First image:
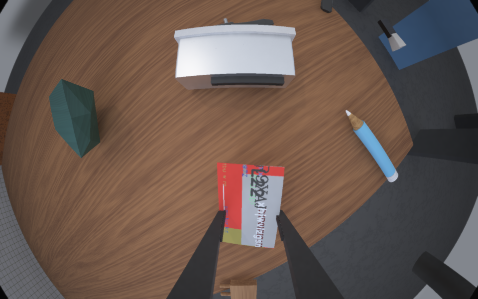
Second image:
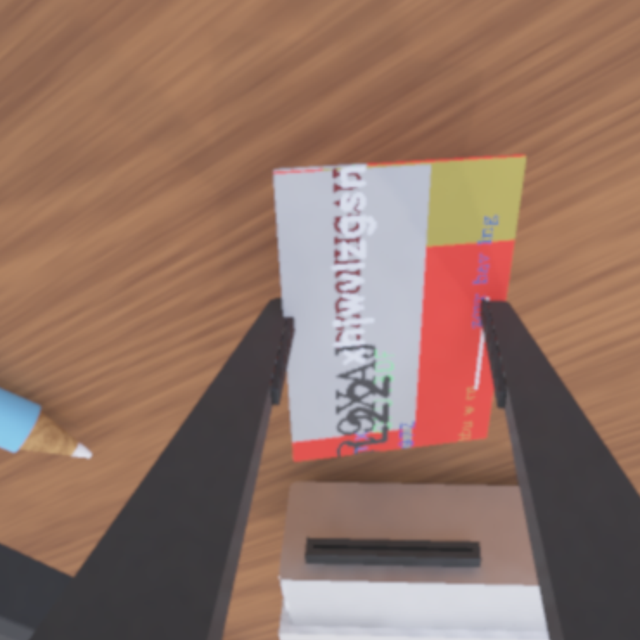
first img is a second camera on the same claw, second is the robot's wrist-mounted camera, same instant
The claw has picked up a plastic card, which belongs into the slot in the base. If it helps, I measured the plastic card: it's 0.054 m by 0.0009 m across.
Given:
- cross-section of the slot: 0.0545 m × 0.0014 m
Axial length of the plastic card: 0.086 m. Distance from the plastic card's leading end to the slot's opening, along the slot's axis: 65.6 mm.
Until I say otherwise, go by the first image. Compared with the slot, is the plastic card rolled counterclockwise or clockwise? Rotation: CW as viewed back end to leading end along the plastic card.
counterclockwise
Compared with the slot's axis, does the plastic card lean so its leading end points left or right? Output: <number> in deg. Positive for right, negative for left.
+1.2
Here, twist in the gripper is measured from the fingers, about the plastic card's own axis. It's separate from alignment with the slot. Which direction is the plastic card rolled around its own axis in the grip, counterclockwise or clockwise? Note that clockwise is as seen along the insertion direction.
counterclockwise
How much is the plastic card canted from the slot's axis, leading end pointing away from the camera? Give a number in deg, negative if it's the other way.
-9.5
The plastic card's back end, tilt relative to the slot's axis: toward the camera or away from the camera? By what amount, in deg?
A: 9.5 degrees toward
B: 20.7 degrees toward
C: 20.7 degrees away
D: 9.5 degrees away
D
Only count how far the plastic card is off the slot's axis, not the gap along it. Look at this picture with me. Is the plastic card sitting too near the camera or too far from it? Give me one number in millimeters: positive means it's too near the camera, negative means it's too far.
+3.4 mm
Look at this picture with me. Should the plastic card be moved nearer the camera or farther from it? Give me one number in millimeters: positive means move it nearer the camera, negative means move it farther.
-3.4 mm
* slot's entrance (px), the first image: [247, 83]
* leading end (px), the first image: [249, 164]
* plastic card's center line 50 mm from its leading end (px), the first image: [248, 217]
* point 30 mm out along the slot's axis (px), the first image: [248, 119]
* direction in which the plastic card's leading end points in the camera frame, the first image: [0.01, -0.97, -0.22]
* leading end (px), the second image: [391, 448]
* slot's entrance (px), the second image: [392, 548]
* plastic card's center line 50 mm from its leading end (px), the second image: [397, 301]
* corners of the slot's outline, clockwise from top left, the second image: [316, 544], [470, 547], [470, 552], [315, 548]
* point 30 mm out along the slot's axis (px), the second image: [394, 503]
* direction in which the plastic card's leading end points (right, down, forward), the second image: [-0.02, 0.83, 0.56]
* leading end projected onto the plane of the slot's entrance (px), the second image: [389, 558]
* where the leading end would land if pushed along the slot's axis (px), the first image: [249, 82]
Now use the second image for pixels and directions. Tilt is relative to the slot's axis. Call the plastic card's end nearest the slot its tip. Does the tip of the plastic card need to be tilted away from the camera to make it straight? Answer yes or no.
yes
